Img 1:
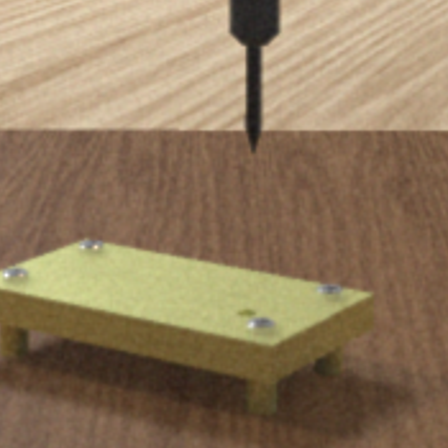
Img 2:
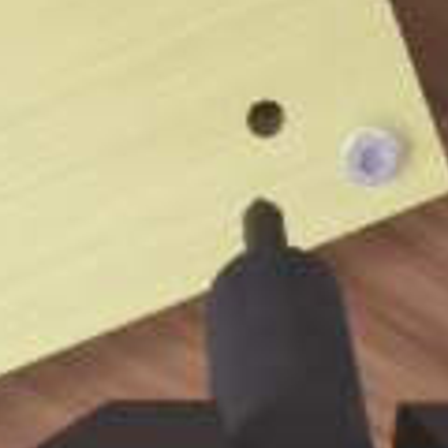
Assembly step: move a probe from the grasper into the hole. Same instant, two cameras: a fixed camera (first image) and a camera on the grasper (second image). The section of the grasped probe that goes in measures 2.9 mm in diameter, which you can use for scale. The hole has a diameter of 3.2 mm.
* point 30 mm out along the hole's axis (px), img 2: (286, 251)
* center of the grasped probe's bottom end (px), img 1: (253, 153)
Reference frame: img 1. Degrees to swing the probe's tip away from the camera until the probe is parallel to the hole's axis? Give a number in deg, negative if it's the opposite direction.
0.0
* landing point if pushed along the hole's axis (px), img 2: (246, 92)
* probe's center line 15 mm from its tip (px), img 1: (254, 63)
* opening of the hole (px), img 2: (266, 119)
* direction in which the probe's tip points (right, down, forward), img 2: [0.02, -0.53, 0.85]
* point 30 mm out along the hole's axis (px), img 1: (248, 130)
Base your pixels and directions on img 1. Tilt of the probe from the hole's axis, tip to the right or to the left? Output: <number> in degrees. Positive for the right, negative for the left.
0.0
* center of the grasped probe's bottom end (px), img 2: (260, 199)
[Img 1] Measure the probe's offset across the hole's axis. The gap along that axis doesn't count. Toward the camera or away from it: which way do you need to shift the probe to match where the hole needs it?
Toward
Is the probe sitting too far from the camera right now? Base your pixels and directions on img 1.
Yes
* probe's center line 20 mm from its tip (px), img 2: (274, 310)
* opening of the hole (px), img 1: (246, 313)
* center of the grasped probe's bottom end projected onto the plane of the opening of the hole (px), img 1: (252, 308)
